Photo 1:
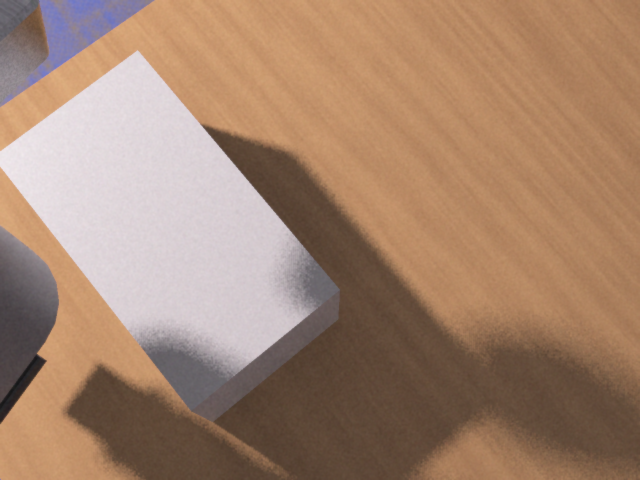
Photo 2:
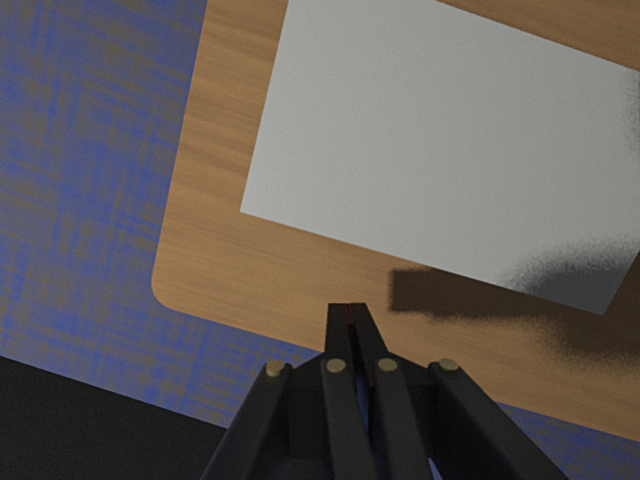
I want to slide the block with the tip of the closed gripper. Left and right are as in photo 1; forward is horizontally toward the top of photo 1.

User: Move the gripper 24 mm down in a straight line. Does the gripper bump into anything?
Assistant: No.
